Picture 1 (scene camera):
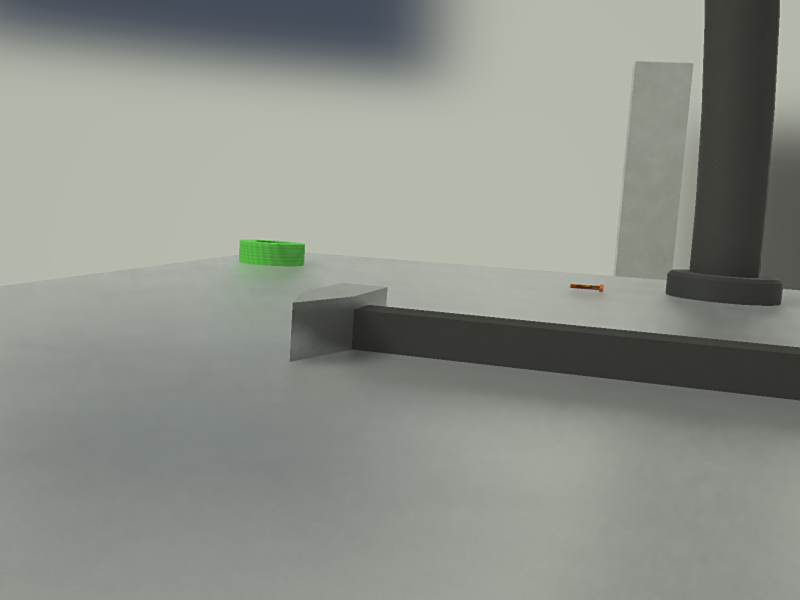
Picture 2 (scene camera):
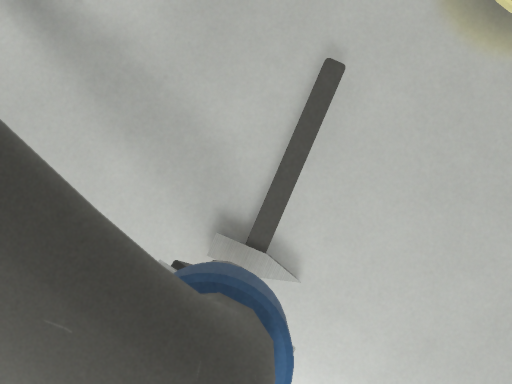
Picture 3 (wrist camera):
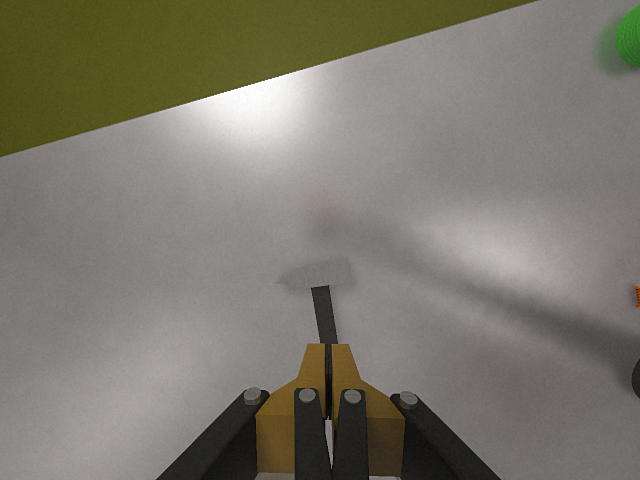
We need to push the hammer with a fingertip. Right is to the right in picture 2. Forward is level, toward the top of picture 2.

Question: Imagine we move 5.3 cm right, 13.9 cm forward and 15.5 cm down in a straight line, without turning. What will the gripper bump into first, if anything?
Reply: Nothing
